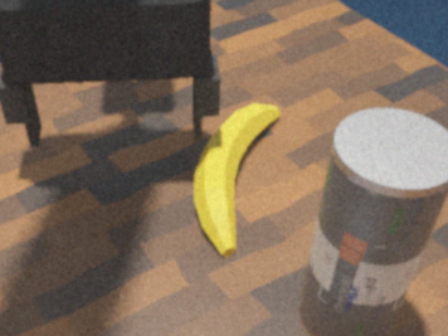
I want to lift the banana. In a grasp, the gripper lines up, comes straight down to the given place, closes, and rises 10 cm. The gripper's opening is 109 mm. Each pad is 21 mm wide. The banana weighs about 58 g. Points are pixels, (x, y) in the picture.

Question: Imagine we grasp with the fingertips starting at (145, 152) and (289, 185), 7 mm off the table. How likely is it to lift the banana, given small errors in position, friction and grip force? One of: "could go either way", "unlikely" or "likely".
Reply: likely
